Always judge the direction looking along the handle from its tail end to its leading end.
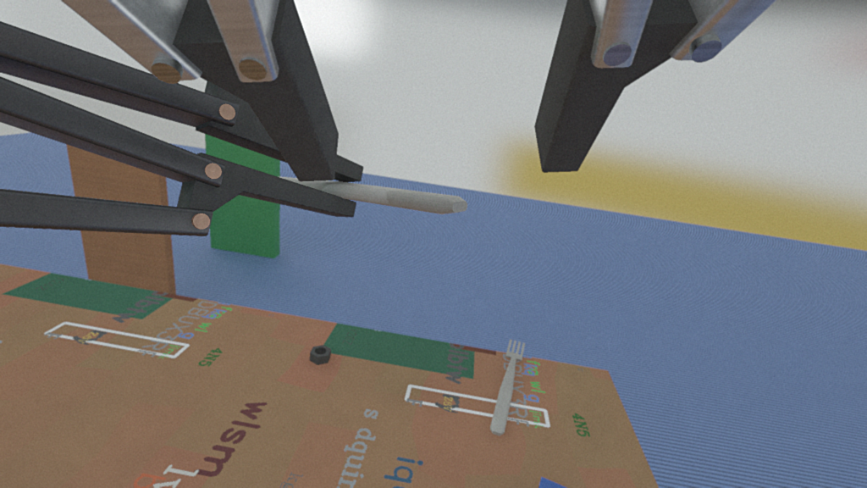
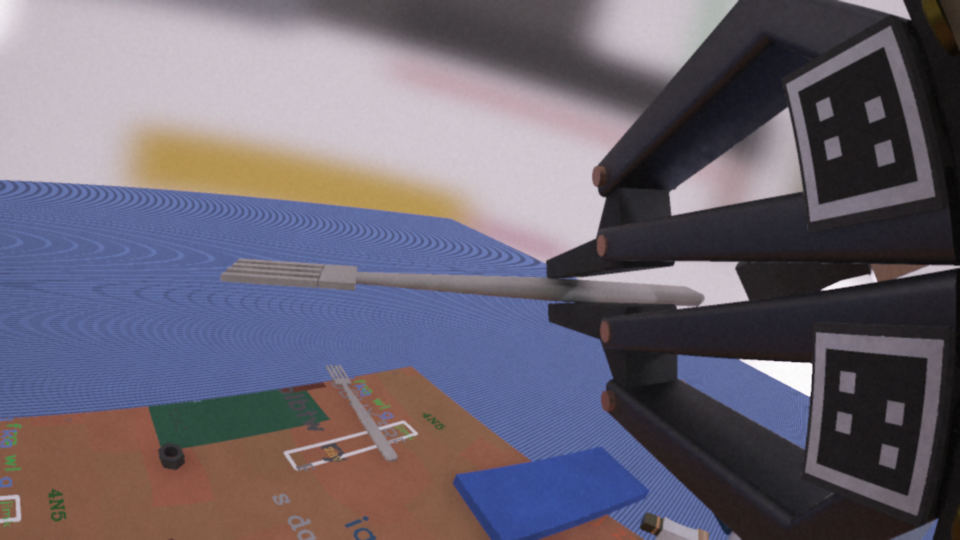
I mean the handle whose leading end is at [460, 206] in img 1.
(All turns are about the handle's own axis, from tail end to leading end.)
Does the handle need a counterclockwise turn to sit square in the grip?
Yes

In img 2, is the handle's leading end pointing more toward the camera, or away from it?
Away

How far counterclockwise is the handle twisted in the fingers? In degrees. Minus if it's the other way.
-18.0
